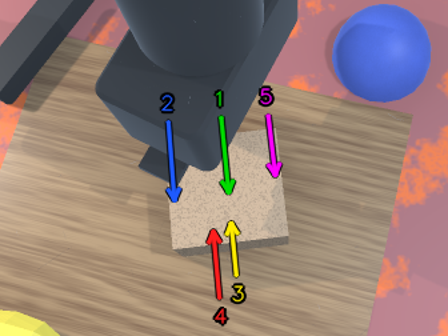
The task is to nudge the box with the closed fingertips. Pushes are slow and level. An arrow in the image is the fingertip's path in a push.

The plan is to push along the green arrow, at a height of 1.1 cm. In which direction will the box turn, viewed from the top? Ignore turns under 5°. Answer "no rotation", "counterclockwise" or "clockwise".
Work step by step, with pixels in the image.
The push goes from (221, 117) to (228, 192).
In the image, it goes mostly down.
The center of mass is at (228, 194).
The push's line passes through the center of mass.
Pushing down, through the center of mass, slides it with almost no turn.
Answer: no rotation
